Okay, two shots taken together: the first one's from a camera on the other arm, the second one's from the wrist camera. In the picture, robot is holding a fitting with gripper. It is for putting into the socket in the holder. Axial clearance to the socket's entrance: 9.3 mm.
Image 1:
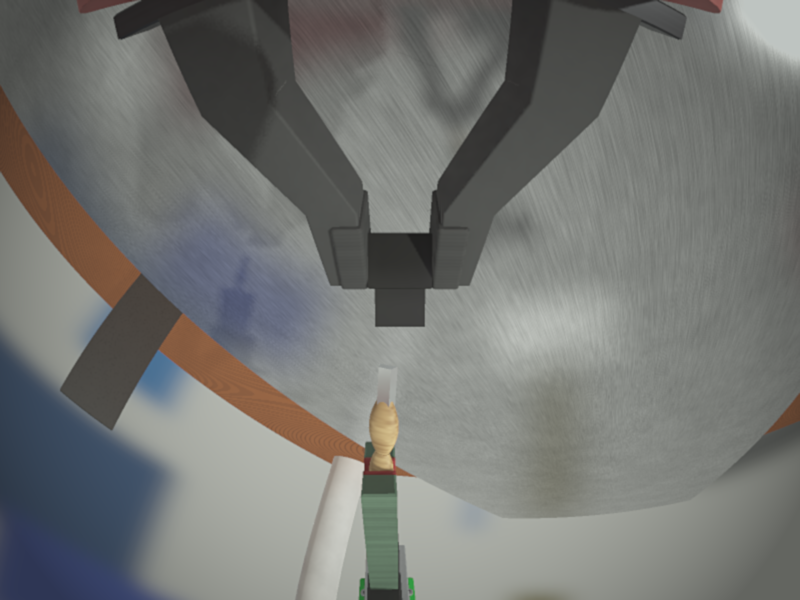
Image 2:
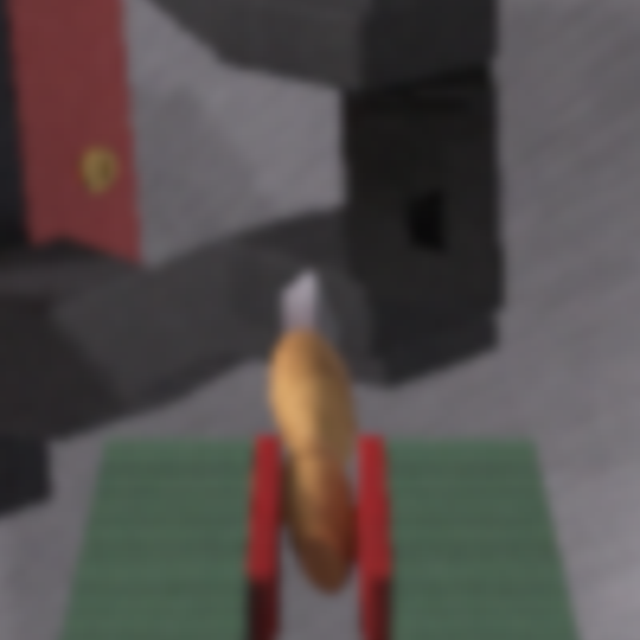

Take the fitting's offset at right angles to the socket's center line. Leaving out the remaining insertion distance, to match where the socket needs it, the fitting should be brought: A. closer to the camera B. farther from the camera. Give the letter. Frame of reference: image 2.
A

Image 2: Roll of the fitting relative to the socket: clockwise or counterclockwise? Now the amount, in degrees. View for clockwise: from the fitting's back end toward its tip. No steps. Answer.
Counterclockwise, 21°

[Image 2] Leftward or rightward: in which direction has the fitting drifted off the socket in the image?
Leftward

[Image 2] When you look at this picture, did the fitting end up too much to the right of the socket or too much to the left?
left

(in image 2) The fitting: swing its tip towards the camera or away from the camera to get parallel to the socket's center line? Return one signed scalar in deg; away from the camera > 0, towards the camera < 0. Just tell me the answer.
4

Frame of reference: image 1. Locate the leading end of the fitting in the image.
(386,366)

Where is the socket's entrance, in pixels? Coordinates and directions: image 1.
(399,322)

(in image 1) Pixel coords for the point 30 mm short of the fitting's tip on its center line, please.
(381,460)

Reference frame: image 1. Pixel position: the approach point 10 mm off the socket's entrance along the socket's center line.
(399,357)

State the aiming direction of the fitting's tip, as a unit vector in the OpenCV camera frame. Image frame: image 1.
[0.06, -0.98, -0.18]

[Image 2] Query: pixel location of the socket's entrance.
(426,222)

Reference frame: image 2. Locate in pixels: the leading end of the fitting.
(309,304)

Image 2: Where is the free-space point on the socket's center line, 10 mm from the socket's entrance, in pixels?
(432,260)

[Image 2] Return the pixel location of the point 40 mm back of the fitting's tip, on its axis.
(322,554)

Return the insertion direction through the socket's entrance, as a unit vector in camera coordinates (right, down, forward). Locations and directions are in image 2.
[0.00, -0.33, 0.95]

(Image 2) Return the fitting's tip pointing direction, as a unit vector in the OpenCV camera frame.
[-0.02, -0.38, 0.92]

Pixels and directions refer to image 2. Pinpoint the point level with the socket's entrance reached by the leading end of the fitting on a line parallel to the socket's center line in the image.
(309,267)

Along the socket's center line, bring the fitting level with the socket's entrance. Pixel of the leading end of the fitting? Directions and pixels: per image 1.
(386,331)

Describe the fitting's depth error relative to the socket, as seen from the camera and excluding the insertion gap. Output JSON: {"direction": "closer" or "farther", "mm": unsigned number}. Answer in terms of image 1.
{"direction": "closer", "mm": 9.4}
